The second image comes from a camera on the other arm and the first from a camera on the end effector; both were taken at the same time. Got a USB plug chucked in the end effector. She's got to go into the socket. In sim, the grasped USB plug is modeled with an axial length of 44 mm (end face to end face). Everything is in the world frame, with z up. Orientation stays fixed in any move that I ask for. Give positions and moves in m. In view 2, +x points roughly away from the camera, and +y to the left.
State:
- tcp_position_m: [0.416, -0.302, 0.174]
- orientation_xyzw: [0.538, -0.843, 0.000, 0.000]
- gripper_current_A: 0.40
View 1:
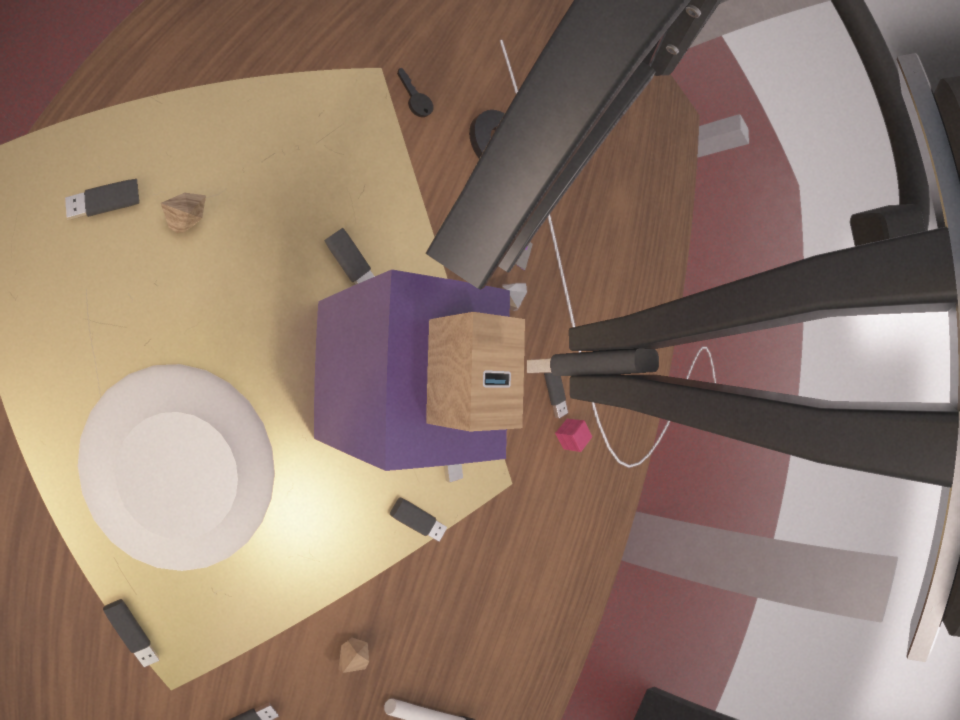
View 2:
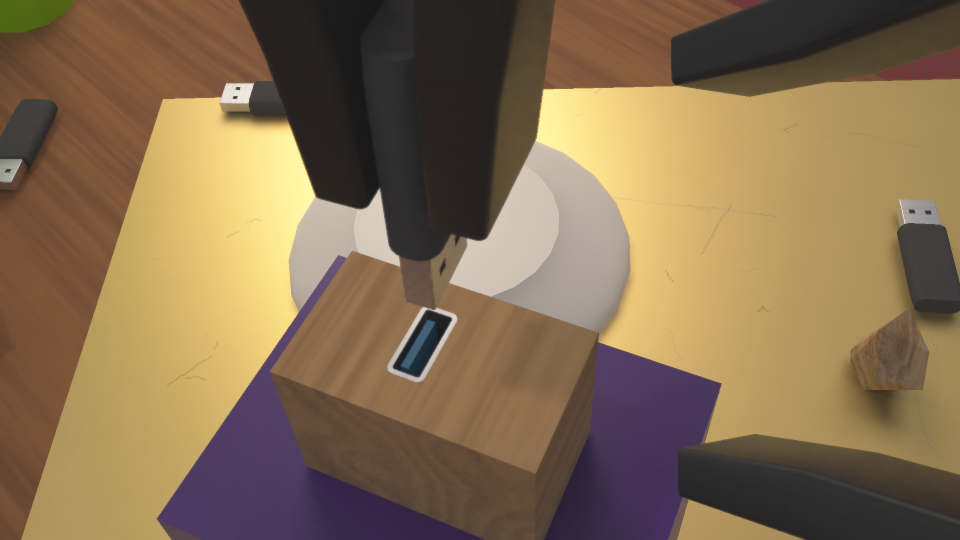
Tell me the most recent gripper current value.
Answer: 0.40 A
